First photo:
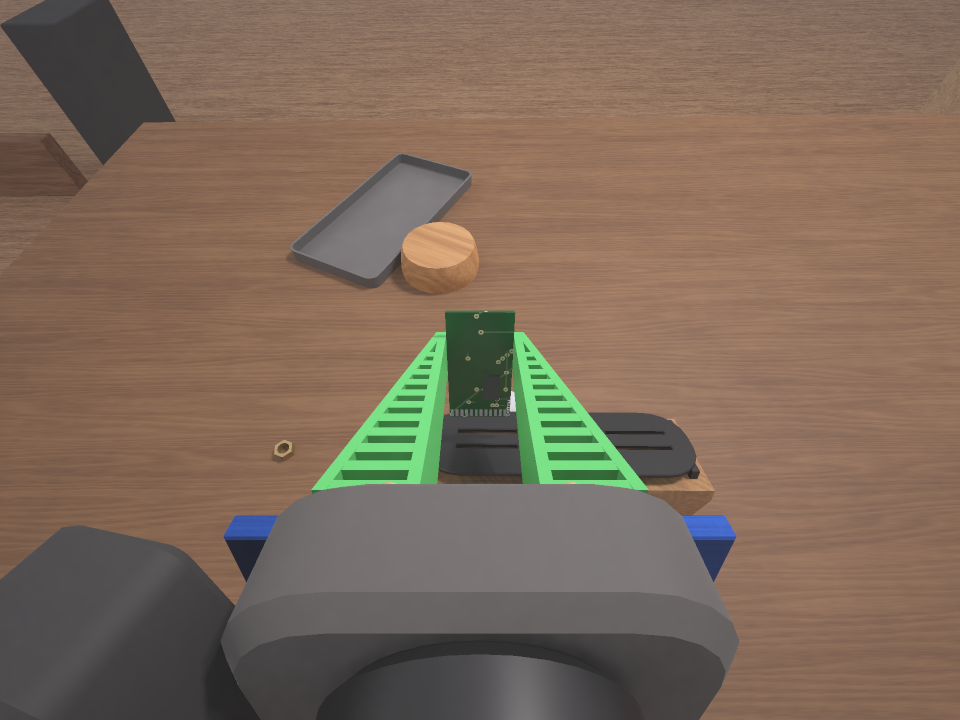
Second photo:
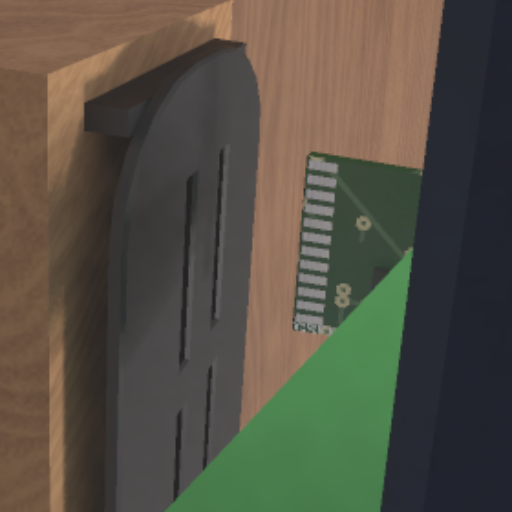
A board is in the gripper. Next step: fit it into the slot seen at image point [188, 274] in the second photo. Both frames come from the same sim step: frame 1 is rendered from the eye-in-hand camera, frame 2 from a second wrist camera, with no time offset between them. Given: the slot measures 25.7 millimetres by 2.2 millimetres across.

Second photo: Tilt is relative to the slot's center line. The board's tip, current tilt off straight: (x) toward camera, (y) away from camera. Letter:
y

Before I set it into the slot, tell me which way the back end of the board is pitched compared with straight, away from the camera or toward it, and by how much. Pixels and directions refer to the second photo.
Toward the camera by 1.6°

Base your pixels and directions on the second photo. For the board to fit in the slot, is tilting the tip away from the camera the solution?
No

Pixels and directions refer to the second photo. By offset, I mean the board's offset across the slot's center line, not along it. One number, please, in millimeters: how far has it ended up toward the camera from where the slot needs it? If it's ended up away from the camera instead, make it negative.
-3 mm

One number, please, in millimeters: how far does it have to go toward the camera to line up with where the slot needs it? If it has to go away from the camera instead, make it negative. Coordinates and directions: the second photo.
+3 mm

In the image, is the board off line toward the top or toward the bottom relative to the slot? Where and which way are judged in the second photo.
Toward the top
